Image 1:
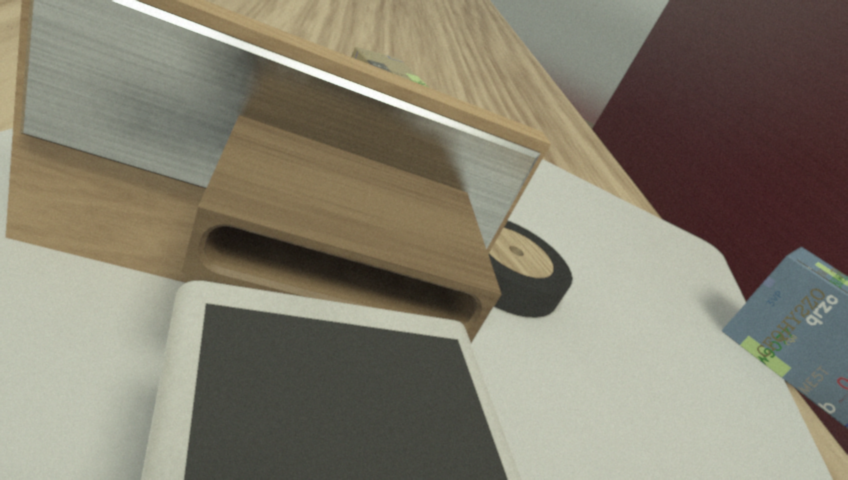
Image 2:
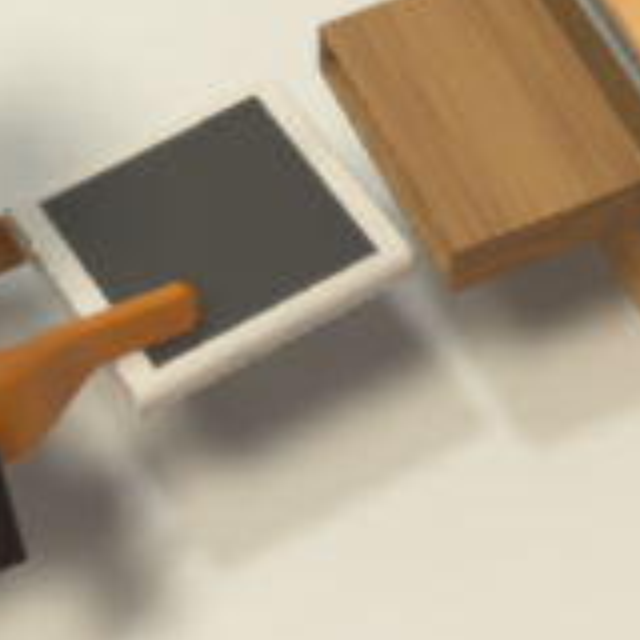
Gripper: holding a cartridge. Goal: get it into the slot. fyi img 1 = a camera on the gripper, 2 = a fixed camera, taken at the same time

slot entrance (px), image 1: (348, 283)
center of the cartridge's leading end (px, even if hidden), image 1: (332, 318)
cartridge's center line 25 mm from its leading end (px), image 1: (349, 453)
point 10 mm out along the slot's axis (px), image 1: (347, 322)
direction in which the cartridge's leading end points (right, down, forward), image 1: [-0.21, -0.58, 0.79]
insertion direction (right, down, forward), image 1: [-0.10, -0.55, 0.83]
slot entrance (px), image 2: (383, 157)
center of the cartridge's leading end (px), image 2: (341, 171)
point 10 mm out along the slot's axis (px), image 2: (330, 177)
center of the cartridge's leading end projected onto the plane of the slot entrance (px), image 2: (378, 157)
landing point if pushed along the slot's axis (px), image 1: (333, 291)

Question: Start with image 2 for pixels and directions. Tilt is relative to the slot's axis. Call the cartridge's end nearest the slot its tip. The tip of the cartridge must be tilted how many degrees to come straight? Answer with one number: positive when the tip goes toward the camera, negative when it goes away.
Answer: +4°

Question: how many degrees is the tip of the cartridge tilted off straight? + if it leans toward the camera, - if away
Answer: -4°

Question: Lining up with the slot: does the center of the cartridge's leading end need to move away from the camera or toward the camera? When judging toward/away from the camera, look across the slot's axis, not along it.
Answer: toward

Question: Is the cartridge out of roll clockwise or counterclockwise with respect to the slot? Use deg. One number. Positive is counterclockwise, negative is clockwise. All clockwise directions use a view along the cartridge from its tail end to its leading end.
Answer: 1

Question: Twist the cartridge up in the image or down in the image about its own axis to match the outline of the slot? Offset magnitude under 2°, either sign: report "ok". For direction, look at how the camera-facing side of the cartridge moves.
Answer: ok

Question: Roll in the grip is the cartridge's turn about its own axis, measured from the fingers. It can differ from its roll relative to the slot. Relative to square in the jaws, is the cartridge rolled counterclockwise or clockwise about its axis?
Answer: clockwise

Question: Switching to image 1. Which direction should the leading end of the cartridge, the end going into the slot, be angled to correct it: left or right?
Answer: right

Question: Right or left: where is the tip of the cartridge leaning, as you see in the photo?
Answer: left
